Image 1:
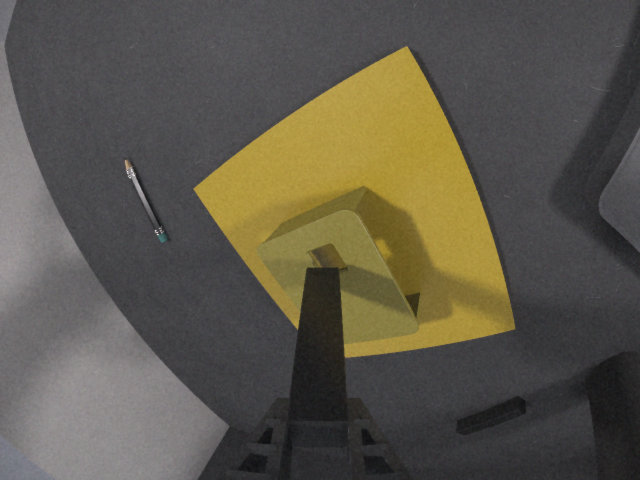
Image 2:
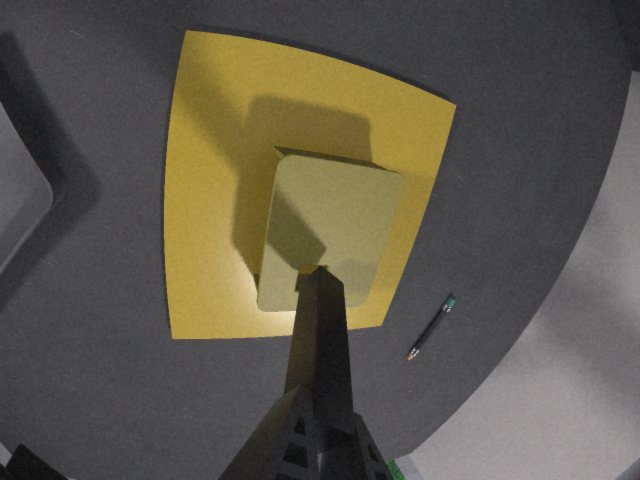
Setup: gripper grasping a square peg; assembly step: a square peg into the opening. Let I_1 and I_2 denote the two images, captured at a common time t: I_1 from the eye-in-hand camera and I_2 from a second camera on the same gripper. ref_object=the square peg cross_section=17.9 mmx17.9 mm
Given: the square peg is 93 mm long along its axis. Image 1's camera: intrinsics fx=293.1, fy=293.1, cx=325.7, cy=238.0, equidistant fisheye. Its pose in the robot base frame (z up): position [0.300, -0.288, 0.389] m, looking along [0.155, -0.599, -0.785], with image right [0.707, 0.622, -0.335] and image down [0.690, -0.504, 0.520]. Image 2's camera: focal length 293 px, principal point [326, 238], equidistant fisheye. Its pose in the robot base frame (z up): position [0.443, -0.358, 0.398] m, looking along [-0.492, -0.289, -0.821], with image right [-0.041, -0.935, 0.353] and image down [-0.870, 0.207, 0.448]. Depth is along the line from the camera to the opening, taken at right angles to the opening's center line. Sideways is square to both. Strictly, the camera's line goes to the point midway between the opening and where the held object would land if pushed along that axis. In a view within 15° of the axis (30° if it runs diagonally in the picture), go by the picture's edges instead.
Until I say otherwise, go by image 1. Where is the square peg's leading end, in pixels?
[323, 281]
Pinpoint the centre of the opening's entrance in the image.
[326, 261]
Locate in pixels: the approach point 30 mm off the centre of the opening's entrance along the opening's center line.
[307, 295]
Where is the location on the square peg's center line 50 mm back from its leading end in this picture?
[321, 343]
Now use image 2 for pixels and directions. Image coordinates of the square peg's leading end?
[321, 284]
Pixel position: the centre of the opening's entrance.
[312, 278]
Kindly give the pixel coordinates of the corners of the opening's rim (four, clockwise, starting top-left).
[300, 266], [329, 266], [322, 290], [295, 291]
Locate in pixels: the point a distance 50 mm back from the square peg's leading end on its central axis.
[319, 346]
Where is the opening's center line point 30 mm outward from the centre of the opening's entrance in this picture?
[330, 310]
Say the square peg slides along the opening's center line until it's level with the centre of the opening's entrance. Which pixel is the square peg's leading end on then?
[314, 272]
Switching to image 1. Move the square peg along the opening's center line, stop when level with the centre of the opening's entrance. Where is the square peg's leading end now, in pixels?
[330, 267]
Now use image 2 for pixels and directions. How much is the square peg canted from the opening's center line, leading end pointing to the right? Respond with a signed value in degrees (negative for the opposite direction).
+16.9
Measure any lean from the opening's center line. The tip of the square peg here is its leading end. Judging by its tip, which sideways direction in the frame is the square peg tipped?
Right
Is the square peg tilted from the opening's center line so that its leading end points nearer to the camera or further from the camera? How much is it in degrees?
Further, 14.1°
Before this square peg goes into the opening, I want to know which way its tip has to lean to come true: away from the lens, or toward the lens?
Toward the lens
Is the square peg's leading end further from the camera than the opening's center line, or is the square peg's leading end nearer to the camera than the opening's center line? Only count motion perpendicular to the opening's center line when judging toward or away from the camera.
Nearer
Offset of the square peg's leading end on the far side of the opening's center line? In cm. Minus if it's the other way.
-0.4
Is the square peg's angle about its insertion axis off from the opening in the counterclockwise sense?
No.
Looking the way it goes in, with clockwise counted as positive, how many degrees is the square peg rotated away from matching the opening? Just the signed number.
+29.6
